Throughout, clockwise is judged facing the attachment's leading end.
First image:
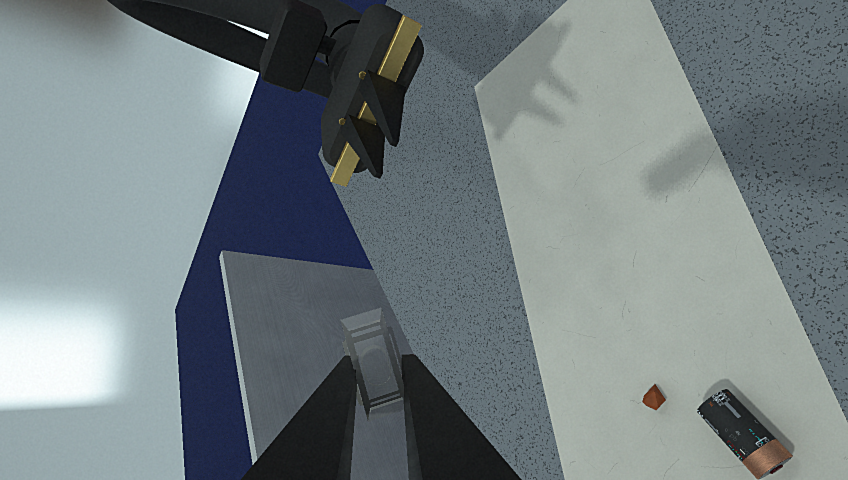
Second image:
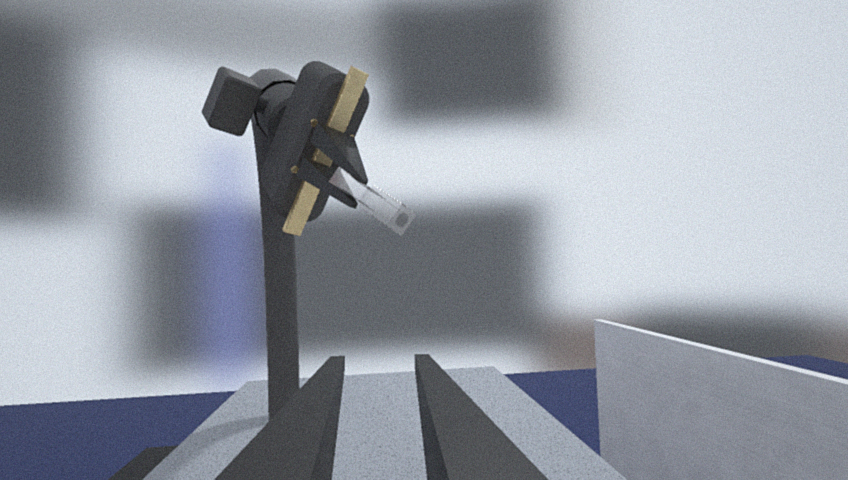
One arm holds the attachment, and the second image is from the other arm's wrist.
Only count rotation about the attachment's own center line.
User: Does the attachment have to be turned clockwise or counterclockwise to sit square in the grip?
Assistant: Counterclockwise
